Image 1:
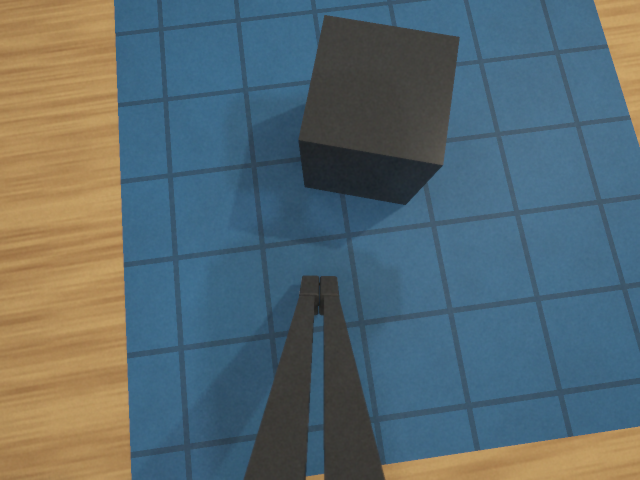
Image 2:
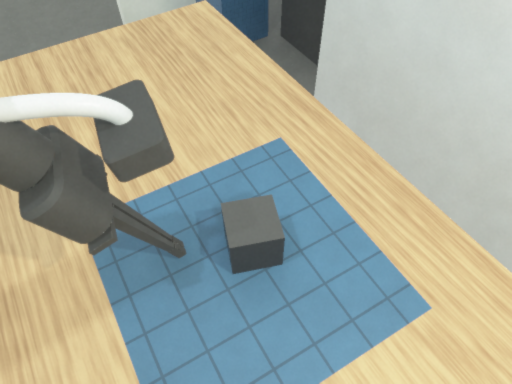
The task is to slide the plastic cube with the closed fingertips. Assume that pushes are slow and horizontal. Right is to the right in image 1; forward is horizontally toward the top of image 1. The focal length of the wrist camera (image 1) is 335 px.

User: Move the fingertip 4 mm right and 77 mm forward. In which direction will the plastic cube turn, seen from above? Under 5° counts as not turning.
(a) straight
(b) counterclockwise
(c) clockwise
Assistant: c

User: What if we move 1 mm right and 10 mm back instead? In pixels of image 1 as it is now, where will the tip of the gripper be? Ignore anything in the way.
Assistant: [321, 307]
